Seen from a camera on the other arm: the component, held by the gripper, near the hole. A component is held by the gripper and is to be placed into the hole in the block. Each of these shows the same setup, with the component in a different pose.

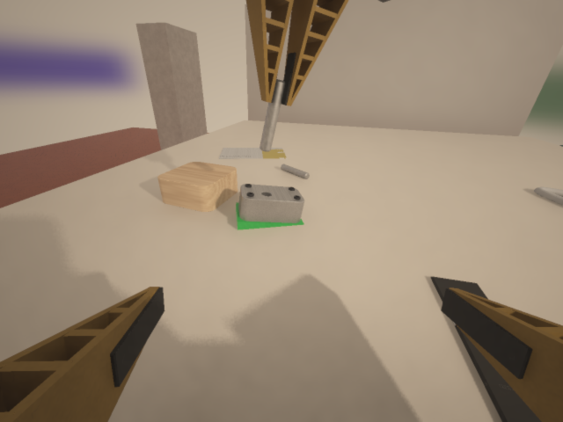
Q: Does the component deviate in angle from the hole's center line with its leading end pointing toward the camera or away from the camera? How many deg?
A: Toward, 0.1°
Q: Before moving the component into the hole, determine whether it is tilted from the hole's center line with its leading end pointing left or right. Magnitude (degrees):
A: Left, 4.2°
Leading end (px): (264,150)
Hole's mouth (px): (266,193)
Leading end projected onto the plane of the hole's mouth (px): (258,196)

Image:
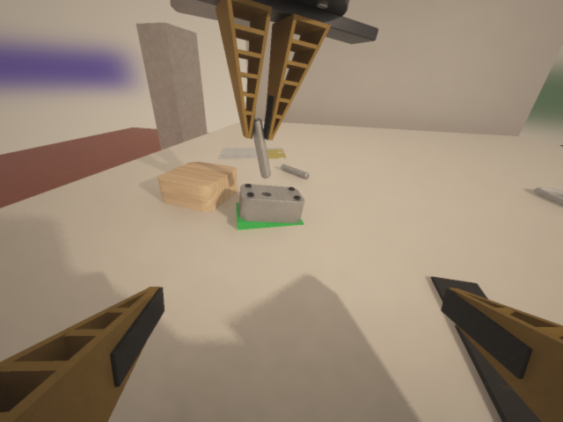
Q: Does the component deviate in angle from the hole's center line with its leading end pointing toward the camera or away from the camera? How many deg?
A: Away, 6.7°
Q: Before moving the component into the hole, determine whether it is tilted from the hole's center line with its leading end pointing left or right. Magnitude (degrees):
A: Right, 17.1°
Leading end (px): (266,176)
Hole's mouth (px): (266,193)
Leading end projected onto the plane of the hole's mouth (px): (264,190)
